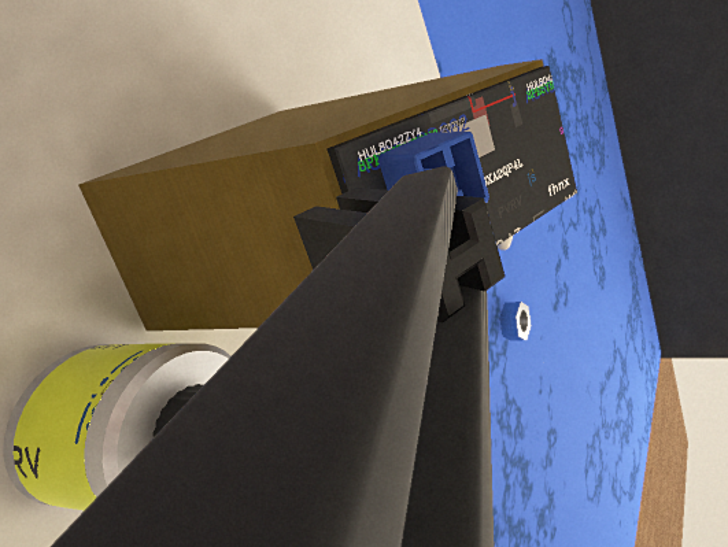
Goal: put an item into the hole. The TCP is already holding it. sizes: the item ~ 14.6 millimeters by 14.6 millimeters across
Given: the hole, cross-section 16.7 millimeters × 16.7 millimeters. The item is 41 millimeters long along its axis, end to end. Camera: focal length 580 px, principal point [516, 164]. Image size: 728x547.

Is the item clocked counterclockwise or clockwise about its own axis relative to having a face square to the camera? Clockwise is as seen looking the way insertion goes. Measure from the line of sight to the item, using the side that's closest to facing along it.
Counterclockwise
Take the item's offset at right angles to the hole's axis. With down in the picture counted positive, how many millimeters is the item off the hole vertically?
15.0 mm
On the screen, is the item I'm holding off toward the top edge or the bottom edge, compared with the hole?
bottom
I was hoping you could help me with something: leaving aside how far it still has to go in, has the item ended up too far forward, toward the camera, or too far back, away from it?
forward
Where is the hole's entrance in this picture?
[454, 179]
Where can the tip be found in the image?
[335, 233]
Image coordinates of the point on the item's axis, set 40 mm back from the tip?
[462, 258]
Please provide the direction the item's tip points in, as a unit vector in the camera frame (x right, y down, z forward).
[-0.72, -0.01, 0.69]
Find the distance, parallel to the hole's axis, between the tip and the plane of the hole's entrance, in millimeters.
2.4 mm
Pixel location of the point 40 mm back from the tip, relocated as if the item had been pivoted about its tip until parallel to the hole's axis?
[462, 258]
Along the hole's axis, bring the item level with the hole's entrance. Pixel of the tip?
[329, 232]
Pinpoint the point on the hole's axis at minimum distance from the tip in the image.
[460, 179]
